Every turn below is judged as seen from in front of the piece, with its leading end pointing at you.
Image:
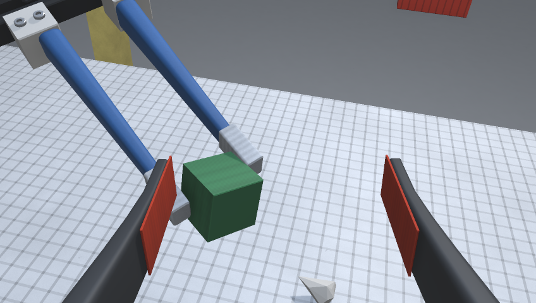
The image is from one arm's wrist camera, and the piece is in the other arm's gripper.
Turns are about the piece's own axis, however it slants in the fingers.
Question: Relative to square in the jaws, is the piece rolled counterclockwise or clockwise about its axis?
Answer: Clockwise
